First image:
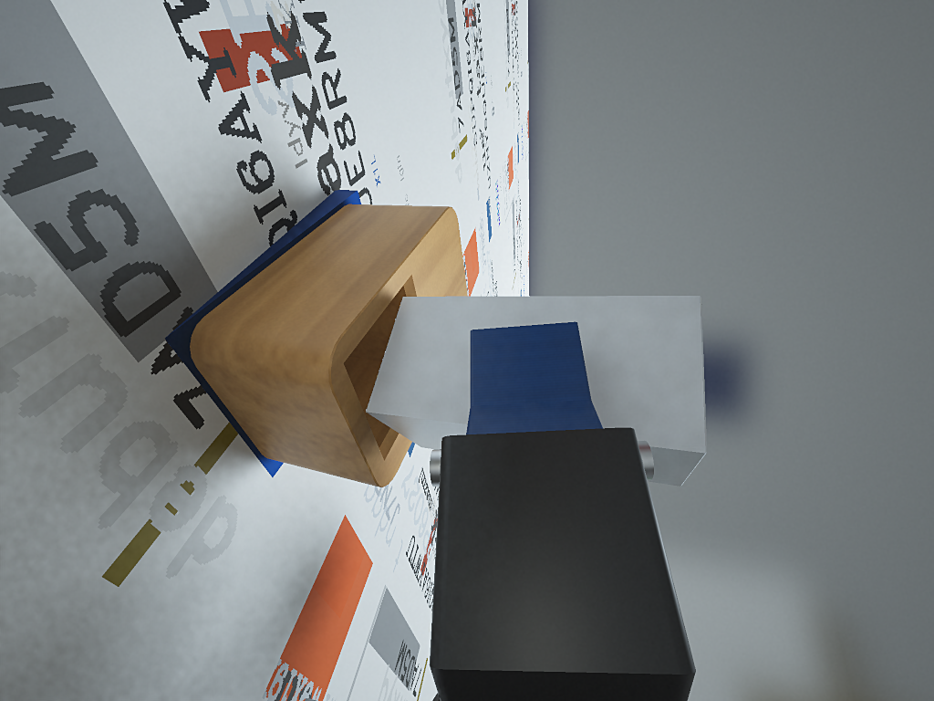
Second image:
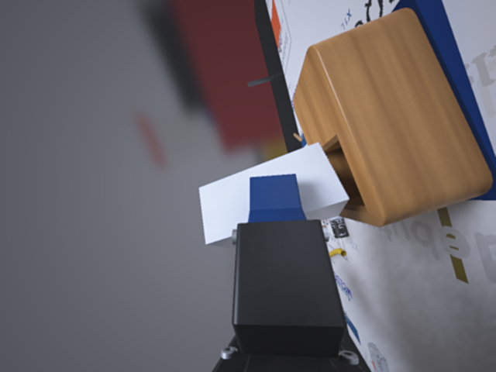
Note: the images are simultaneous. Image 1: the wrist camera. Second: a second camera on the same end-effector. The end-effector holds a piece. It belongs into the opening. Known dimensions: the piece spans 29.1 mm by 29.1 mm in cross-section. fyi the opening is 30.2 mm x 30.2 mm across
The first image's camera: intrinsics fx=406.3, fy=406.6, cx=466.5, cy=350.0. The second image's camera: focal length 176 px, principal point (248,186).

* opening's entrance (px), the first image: (398,366)
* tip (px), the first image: (411,376)
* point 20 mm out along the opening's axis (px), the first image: (472,378)
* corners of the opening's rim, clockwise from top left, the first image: (410,284), (429,368), (386,449), (351,363)
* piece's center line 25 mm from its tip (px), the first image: (506,383)
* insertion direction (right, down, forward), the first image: [-0.95, -0.13, 0.30]
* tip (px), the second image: (329,181)
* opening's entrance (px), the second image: (335,177)
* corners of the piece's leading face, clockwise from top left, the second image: (318,141), (349,198), (338,215), (316,170)
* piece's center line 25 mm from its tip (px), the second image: (281,197)
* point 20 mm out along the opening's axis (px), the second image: (297,190)
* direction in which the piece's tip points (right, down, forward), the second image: [0.92, -0.34, -0.18]
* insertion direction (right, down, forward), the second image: [0.94, -0.33, -0.07]
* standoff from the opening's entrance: 4 mm
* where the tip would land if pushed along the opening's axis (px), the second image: (337,178)
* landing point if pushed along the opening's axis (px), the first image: (398,374)

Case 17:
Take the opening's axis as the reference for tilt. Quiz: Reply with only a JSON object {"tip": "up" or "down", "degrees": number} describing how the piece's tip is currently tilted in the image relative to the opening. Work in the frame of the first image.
{"tip": "down", "degrees": 4}

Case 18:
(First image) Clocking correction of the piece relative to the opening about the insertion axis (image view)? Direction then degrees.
CW 22 deg

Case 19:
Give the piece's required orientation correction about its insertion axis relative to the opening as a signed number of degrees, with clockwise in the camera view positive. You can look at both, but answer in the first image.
22°

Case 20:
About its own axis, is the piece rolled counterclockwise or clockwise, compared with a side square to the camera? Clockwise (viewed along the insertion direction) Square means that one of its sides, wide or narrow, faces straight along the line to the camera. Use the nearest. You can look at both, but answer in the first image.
clockwise

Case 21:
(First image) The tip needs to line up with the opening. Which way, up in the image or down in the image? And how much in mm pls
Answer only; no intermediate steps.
2 mm up

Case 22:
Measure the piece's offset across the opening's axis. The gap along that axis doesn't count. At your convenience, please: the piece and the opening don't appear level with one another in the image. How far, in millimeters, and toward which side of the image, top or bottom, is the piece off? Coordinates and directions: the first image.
Toward the bottom, 2 mm

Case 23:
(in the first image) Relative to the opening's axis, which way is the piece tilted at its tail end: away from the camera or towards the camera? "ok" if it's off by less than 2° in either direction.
towards

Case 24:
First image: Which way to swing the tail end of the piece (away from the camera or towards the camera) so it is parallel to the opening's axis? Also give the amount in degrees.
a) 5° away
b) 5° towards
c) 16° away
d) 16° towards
a
